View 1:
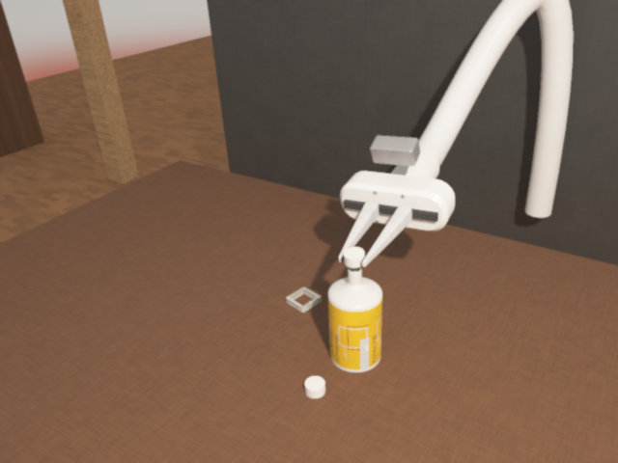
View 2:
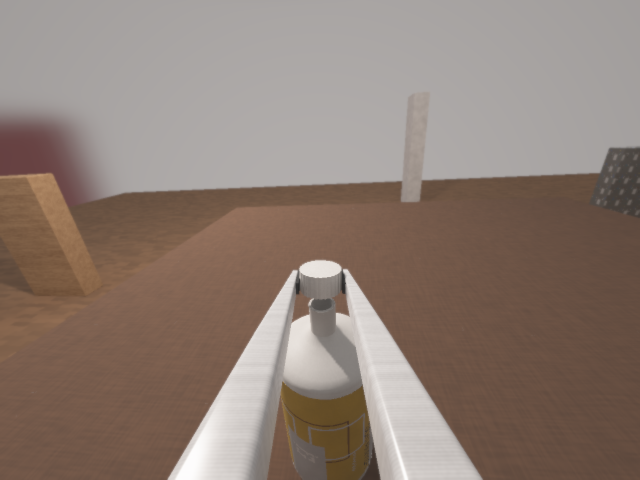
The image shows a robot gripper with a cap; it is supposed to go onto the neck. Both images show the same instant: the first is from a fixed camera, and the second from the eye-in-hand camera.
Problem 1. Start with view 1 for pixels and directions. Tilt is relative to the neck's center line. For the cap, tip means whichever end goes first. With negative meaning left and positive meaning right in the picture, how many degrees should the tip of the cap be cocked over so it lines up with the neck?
-4°

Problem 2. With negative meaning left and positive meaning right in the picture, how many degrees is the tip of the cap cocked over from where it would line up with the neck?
4°

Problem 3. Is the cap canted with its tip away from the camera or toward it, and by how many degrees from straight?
Tip away from the camera, 4°

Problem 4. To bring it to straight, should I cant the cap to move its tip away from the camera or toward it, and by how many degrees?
Tip toward the camera, 4°

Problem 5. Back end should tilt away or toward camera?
away
